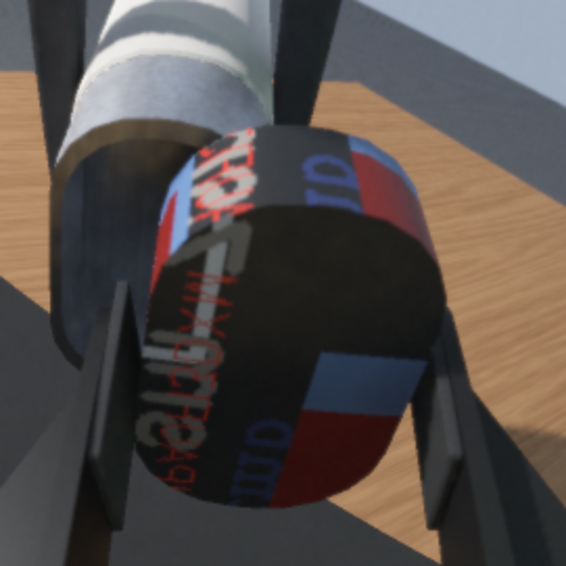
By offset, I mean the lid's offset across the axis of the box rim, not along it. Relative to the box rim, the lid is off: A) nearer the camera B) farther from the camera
B

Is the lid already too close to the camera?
No

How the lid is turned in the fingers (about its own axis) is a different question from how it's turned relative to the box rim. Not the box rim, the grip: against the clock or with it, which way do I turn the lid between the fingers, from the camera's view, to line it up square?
against

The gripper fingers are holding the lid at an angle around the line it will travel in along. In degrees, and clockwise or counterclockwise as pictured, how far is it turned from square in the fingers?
11 degrees, clockwise

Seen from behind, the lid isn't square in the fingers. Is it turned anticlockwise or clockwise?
clockwise

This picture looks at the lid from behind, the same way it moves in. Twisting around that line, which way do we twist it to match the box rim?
Counterclockwise.

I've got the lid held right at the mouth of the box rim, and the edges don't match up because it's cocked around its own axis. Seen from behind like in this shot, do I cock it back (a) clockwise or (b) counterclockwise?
b

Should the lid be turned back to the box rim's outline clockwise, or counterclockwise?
counterclockwise

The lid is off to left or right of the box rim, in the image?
Right
